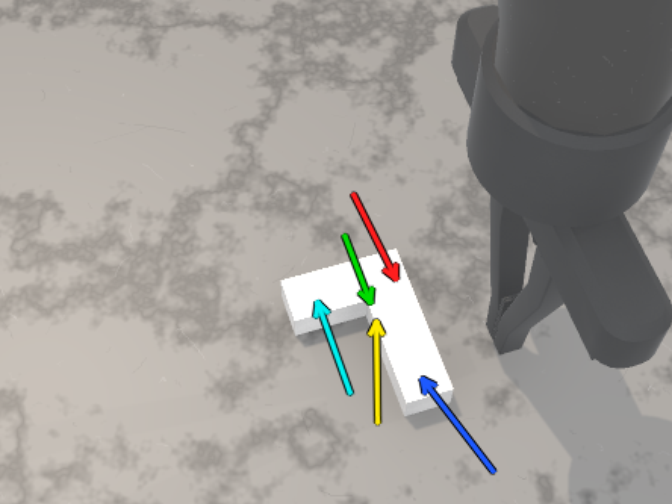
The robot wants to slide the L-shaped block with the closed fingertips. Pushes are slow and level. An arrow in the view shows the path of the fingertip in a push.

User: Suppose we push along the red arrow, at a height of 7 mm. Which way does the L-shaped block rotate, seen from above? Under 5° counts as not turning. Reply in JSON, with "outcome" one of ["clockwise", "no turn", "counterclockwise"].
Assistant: {"outcome": "clockwise"}
